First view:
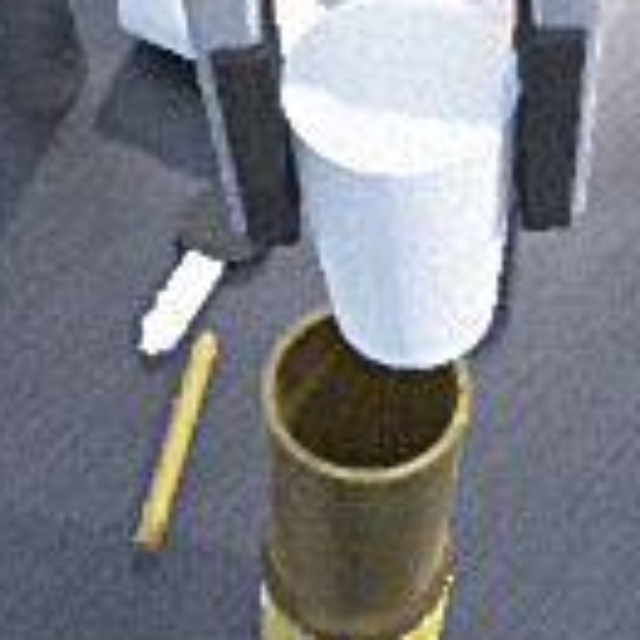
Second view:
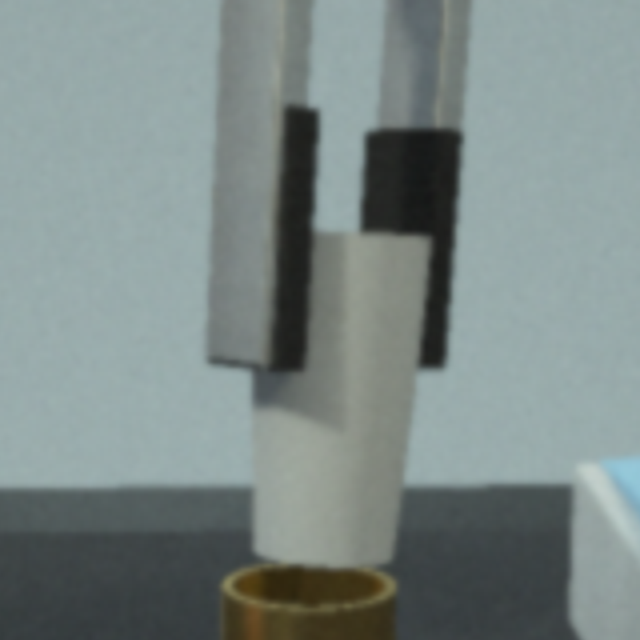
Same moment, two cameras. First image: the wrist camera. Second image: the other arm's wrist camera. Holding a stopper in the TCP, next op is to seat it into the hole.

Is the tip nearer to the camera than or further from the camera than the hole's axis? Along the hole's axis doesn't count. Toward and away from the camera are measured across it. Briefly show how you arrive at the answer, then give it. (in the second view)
The second view: tip at x=323, y=553, hole at x=309, y=584
The first view: tip at x=414, y=298, hole at x=366, y=387
Let g be the gap along the axis, d the offset away from the second view's camera, and s the offset to the right in the second view
s ≈ 2.0 mm
In the second view it looks 4.4 mm out along the axis: 0.96 g + 0.28 d = 4.4
In the first view it looks 11.3 mm out along the axis: 0.48 g - 0.66 d + 0.57 s = 11.3
Solving: g = 7.5 mm, d = -10.0 mm
Final answer: nearer
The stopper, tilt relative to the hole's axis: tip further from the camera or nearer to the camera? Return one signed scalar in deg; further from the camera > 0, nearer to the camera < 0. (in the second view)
-4
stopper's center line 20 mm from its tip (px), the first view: x=408, y=208
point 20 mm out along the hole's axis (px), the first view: x=372, y=302
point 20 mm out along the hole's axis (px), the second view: x=310, y=450
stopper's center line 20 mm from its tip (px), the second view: x=332, y=410
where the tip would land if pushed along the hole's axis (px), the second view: x=322, y=604
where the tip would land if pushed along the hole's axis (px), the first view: x=410, y=329
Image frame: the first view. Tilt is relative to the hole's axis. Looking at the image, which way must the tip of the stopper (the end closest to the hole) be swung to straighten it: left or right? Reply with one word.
left
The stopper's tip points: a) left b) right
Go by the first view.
b
